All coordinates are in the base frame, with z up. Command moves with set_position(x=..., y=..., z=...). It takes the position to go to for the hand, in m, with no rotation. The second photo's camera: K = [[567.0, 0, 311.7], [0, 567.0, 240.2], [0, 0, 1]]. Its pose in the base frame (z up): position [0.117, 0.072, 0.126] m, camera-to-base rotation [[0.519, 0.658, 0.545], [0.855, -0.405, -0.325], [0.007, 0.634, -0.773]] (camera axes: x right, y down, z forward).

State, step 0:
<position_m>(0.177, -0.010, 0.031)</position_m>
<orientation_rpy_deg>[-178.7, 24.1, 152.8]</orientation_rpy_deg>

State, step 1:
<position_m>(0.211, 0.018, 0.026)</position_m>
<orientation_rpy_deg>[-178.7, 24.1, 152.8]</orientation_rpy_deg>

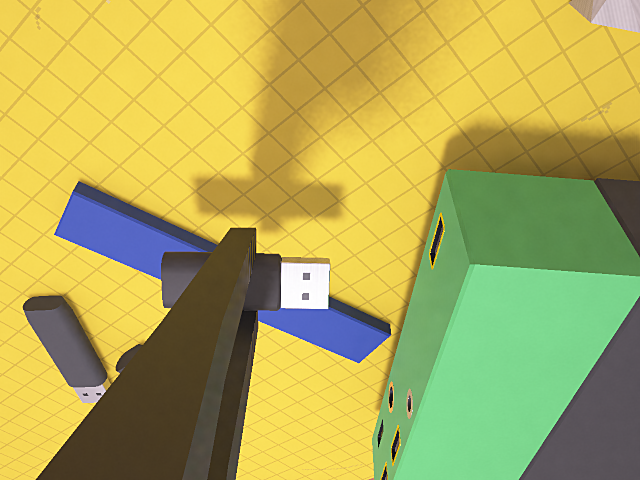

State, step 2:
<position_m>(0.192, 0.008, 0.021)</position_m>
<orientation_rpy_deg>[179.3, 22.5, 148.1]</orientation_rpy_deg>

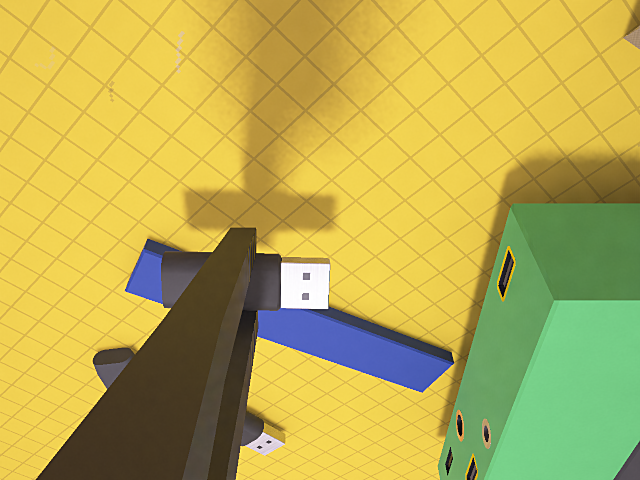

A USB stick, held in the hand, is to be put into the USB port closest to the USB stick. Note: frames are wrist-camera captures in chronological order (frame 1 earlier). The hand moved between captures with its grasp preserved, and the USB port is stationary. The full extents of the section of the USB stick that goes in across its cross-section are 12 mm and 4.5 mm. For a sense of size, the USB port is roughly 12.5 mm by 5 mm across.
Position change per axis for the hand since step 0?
(0.015, 0.018, -0.010)

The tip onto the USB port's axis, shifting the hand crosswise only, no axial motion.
set_position(x=0.192, y=0.008, z=0.017)

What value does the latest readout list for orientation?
[179.3, 22.5, 148.1]
